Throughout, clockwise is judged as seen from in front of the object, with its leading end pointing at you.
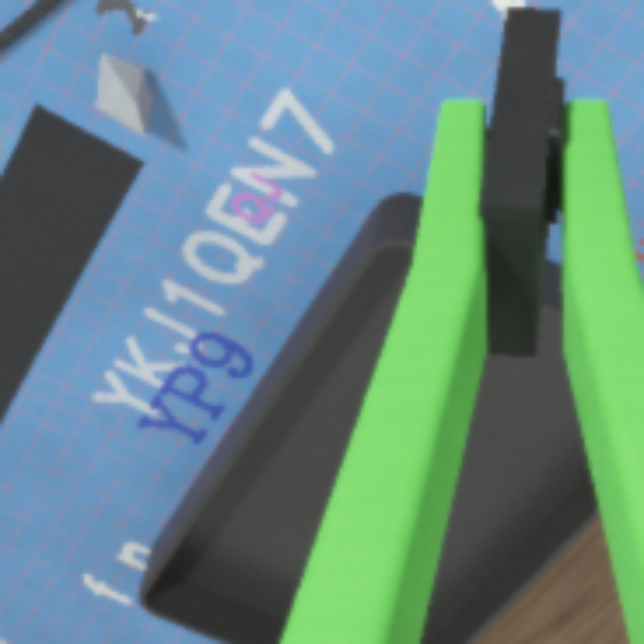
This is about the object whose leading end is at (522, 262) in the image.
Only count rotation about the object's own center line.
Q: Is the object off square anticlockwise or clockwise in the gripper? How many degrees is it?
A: anticlockwise, 5°
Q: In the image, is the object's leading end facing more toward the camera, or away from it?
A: away
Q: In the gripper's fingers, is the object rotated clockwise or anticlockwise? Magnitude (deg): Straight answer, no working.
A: anticlockwise, 5°
